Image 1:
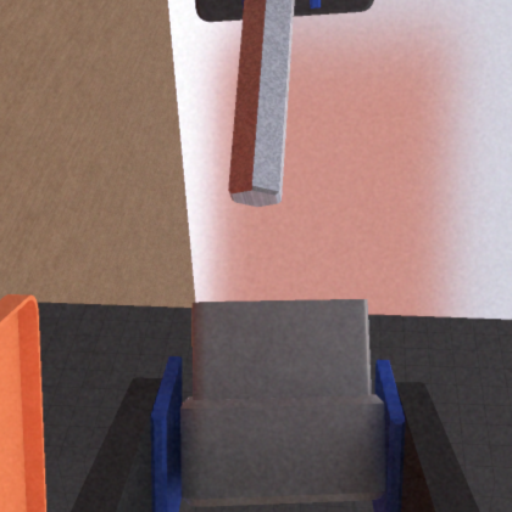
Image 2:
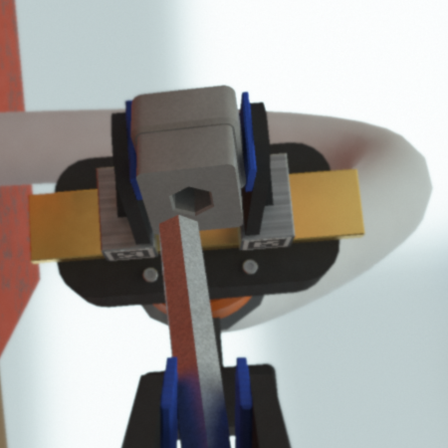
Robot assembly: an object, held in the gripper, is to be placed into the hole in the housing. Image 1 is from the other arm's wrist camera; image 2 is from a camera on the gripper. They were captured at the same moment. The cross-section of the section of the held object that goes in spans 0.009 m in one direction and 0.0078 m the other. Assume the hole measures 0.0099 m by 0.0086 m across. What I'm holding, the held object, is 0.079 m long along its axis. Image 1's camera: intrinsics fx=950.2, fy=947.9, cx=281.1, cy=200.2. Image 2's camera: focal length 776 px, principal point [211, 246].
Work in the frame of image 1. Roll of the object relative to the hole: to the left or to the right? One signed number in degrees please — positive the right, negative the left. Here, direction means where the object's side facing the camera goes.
-10
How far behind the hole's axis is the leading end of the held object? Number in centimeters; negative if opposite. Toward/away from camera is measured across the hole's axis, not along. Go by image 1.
+1.4
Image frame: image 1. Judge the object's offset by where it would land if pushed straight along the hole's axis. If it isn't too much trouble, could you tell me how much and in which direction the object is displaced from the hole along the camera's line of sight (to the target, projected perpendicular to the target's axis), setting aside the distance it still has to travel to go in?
14 mm away from the camera
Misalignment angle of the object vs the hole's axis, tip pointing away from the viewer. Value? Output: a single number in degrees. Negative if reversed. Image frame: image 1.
-9
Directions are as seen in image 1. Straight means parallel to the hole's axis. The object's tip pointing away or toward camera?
toward
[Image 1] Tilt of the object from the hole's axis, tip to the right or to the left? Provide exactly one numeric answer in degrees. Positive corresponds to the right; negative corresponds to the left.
-5
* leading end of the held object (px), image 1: [254, 198]
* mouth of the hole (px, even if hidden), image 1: [273, 307]
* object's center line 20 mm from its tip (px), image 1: [263, 81]
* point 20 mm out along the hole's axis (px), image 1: [270, 162]
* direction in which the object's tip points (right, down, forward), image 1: [-0.06, 0.94, -0.33]
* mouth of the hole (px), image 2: [192, 201]
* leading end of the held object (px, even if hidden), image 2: [178, 228]
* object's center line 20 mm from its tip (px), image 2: [187, 304]
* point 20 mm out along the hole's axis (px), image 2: [194, 274]
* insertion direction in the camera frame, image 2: [-0.04, -0.82, 0.57]
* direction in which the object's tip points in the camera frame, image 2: [-0.12, -0.72, 0.68]
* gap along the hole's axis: 1.7 cm
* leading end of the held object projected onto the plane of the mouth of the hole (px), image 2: [177, 163]
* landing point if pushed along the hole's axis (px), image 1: [257, 313]
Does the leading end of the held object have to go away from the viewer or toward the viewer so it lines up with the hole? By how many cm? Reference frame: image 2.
1.4 cm away
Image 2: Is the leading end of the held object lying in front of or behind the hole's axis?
in front
